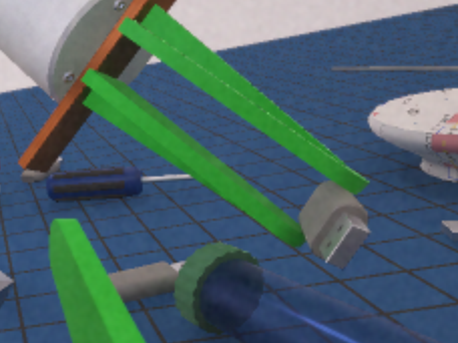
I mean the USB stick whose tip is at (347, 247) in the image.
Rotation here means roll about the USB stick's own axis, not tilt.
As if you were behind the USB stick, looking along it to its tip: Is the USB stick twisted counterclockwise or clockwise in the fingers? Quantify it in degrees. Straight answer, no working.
12° clockwise

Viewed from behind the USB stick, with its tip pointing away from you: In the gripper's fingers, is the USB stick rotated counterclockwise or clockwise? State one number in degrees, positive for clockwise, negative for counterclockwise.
12

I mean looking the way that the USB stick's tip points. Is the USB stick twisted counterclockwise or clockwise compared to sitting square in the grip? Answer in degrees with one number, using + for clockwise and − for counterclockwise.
12
